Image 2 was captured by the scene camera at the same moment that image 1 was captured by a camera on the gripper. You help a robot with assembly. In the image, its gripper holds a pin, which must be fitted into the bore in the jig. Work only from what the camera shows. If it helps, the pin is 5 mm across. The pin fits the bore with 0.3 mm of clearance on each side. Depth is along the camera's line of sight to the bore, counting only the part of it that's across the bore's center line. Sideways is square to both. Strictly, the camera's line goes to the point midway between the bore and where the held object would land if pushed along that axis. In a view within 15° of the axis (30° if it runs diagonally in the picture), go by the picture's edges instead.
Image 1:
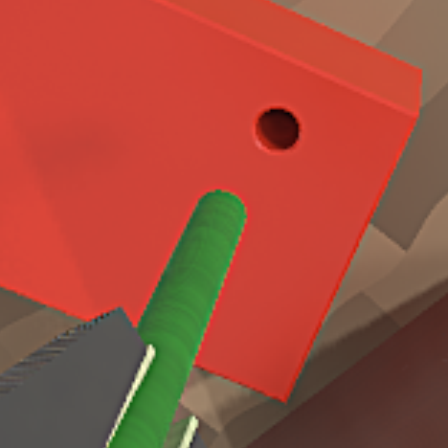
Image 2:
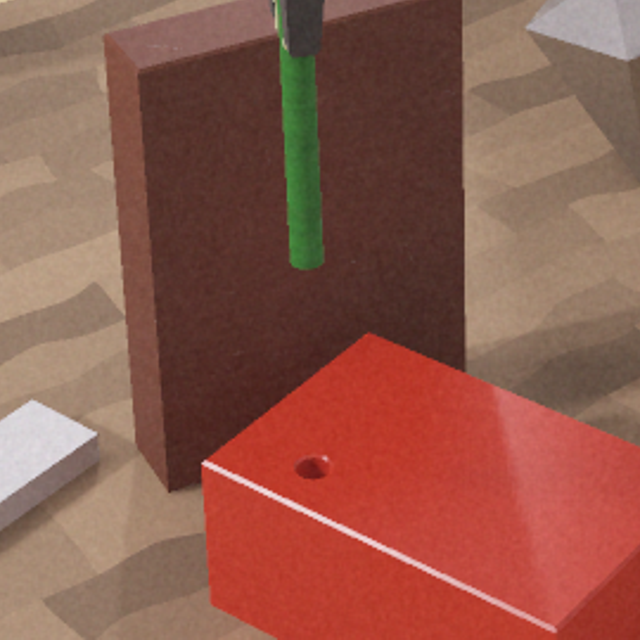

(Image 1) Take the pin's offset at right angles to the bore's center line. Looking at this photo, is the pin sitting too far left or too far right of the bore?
It's sitting too far left.
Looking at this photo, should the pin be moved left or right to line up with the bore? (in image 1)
It should be moved right.
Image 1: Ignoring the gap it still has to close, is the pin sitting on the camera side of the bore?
Yes
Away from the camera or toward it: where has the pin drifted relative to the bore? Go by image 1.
Toward it
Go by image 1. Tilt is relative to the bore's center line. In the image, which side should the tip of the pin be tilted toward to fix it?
Right
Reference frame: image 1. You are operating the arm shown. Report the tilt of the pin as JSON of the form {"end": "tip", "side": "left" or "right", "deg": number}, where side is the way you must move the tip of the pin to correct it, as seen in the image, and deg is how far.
{"end": "tip", "side": "right", "deg": 2}
